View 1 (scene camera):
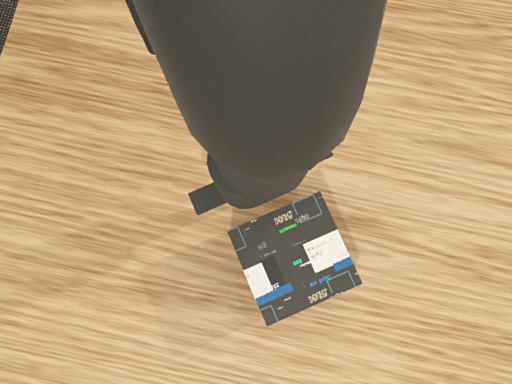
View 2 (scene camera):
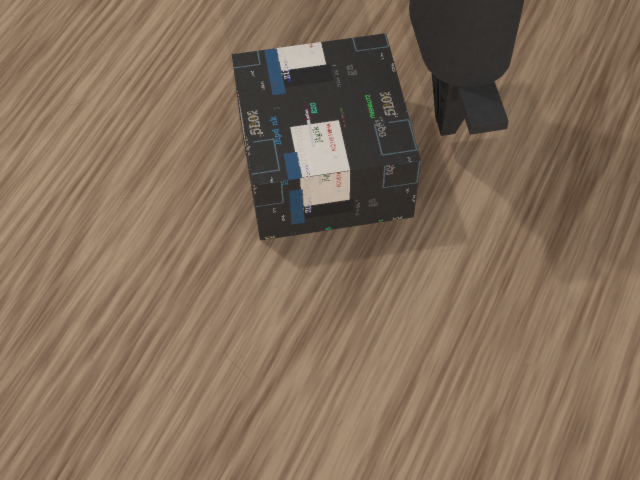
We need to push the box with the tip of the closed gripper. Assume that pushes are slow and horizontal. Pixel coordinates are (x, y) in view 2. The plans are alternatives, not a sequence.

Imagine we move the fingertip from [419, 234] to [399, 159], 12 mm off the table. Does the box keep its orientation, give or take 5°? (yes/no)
no

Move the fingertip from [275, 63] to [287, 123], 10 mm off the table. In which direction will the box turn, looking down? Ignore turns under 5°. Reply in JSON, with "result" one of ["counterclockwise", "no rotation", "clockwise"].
{"result": "counterclockwise"}

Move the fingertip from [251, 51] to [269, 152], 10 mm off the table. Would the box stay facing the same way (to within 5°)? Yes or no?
No
